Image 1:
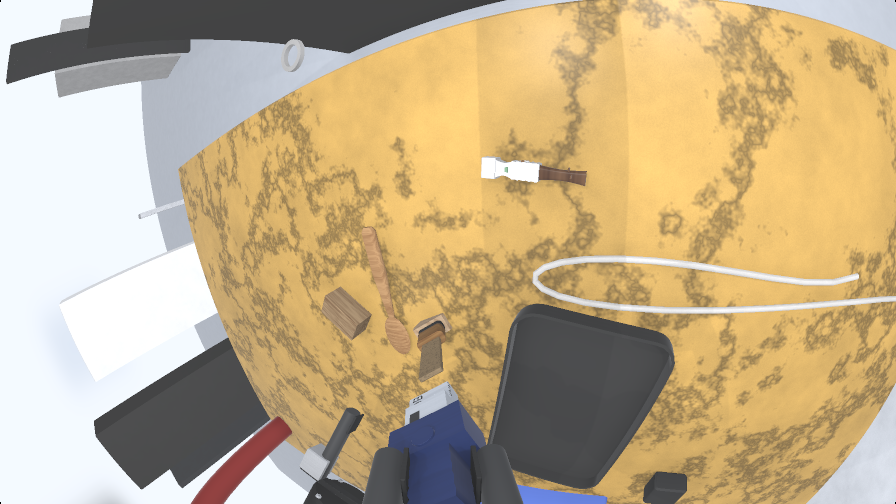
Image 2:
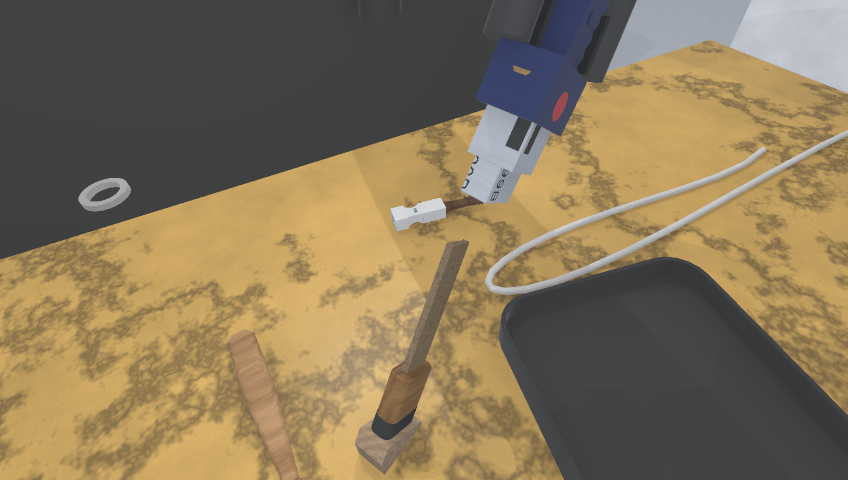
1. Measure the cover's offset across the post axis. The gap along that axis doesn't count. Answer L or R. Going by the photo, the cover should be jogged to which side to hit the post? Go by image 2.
L
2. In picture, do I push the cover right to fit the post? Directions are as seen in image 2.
No
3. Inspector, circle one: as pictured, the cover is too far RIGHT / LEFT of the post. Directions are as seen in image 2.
Right
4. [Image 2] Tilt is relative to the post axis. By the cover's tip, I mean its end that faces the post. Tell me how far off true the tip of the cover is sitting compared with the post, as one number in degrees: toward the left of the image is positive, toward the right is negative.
4°
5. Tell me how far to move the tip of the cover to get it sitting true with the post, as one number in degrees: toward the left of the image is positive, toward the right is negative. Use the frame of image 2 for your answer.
-4°
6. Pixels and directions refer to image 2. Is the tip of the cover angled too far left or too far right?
Too far left
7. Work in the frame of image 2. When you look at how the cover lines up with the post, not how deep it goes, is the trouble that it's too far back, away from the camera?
No
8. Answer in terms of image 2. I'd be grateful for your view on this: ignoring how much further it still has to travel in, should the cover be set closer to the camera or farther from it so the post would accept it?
farther
